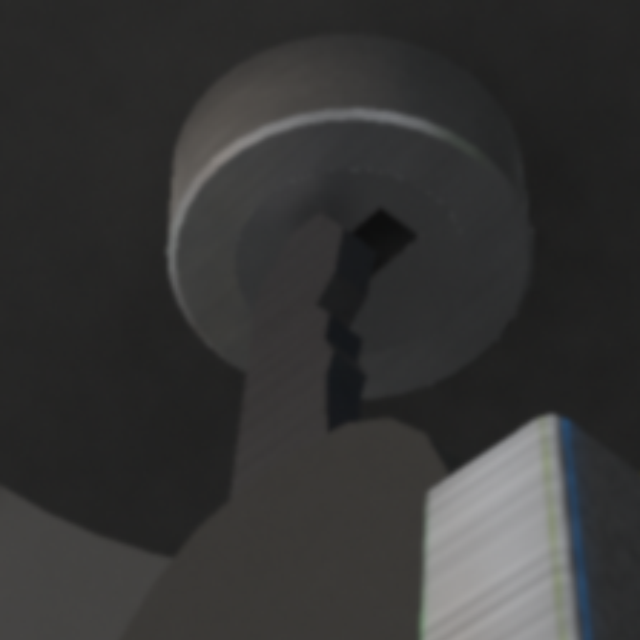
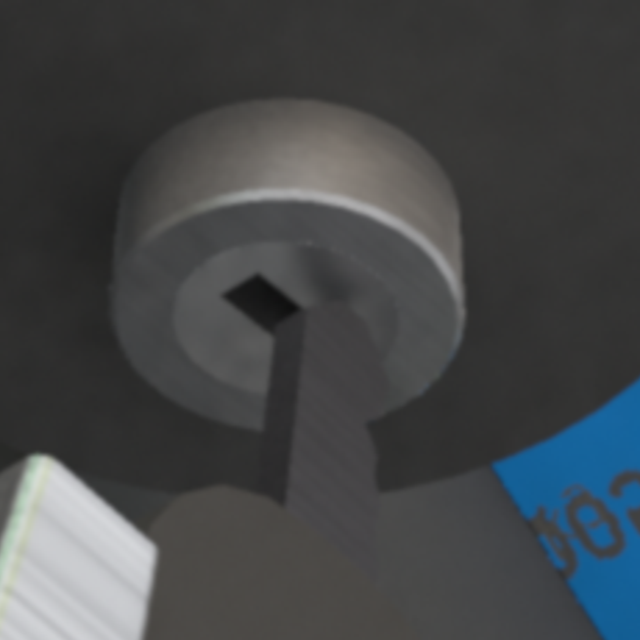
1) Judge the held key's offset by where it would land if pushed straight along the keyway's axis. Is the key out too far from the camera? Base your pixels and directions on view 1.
No

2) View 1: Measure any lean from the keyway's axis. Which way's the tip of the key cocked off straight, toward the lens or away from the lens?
Toward

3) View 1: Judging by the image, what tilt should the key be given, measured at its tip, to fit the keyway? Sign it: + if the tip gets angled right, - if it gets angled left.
-5°

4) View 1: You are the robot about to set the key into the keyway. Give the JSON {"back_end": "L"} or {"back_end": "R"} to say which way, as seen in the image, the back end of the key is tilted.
{"back_end": "L"}

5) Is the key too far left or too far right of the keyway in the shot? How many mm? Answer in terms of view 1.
Left, 1.6 mm
